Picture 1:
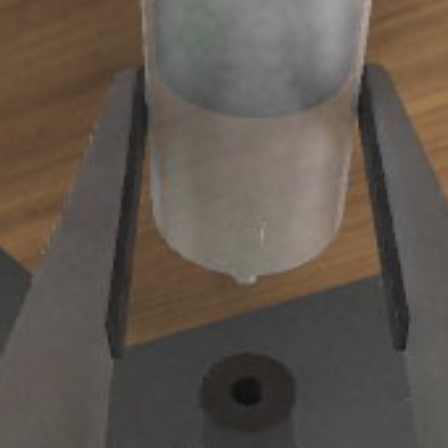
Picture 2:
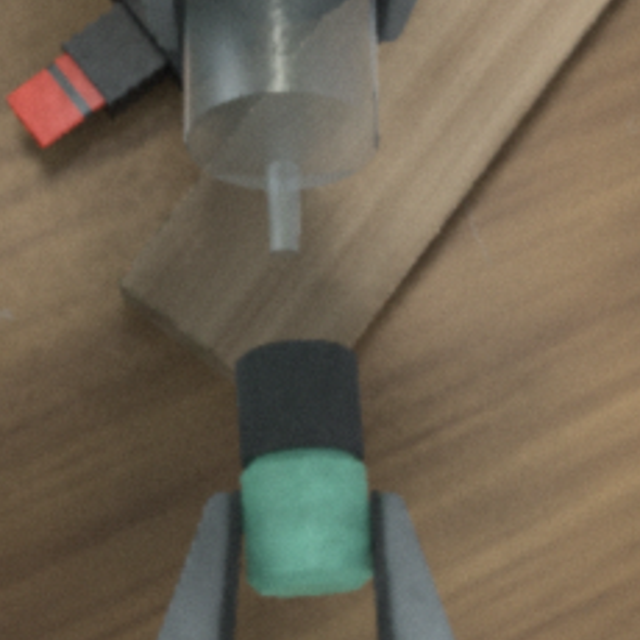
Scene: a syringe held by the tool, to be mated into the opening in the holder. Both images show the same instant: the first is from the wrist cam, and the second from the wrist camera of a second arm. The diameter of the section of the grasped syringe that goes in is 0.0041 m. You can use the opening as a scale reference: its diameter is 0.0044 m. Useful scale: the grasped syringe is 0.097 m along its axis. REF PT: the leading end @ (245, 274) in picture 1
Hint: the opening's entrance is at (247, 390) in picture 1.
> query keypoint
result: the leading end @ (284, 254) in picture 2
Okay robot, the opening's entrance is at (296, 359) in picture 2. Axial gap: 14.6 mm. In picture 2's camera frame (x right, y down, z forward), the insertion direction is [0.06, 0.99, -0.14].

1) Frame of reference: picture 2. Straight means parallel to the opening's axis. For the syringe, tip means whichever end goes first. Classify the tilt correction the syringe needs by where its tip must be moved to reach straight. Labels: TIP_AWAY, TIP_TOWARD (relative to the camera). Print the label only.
TIP_TOWARD
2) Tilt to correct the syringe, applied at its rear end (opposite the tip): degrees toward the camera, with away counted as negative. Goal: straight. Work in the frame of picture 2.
-2°
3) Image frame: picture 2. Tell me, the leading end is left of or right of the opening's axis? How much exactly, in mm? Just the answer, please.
left, 0.5 mm
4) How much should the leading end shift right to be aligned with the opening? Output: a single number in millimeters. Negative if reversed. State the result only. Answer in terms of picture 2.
+0.5
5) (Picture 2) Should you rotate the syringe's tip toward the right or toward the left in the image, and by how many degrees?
Toward the right, 2°
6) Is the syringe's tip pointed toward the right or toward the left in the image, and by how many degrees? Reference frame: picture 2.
Toward the left, 2°
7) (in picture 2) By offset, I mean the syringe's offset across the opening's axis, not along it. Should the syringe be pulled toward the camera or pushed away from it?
pulled
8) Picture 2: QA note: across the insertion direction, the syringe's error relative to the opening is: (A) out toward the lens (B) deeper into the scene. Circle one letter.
B
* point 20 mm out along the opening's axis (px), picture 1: (245, 286)
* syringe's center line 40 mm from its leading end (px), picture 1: (255, 6)
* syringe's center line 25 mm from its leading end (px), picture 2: (280, 44)
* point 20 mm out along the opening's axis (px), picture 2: (284, 178)
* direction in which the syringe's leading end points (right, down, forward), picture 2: [0.02, 0.99, -0.11]
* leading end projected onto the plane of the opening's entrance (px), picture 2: (292, 380)
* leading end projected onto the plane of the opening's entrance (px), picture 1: (246, 348)
